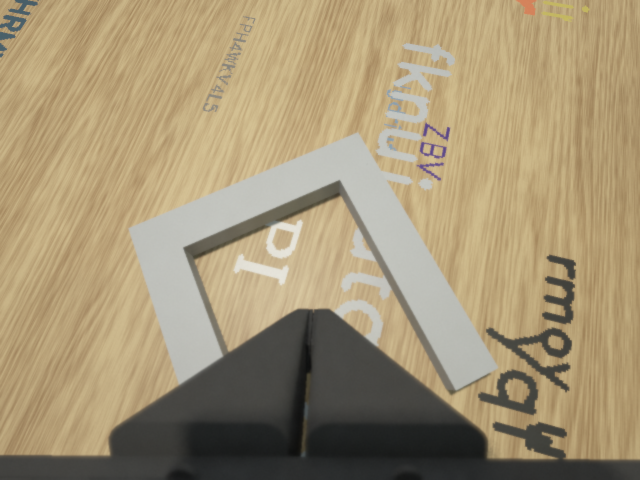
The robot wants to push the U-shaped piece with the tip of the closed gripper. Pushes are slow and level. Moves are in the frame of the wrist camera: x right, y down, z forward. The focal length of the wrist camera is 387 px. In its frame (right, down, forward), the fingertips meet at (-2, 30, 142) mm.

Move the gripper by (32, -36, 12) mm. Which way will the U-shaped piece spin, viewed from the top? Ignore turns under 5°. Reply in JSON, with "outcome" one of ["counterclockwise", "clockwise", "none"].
{"outcome": "counterclockwise"}

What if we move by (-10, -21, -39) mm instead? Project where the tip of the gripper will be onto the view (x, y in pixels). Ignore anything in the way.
(273, 272)
